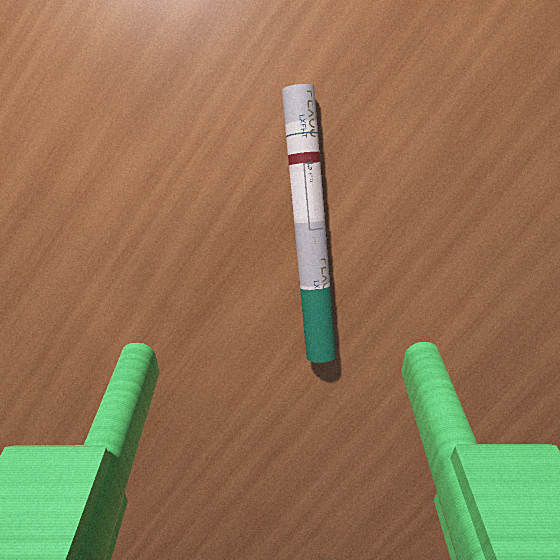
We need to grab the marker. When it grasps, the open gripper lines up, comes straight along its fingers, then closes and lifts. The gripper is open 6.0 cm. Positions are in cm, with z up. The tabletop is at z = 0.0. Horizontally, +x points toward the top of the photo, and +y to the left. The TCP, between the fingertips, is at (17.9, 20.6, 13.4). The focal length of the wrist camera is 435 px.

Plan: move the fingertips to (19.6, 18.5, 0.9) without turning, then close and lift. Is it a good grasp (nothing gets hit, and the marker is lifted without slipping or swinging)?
Yes

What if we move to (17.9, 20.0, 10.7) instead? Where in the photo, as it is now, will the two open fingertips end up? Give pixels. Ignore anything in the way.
(201, 327) and (396, 326)

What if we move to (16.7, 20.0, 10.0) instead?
(208, 354) and (391, 353)

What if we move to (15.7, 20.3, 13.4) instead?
(175, 440) and (409, 440)

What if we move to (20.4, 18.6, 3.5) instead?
(259, 227) and (389, 226)

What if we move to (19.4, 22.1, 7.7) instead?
(158, 262) and (321, 261)
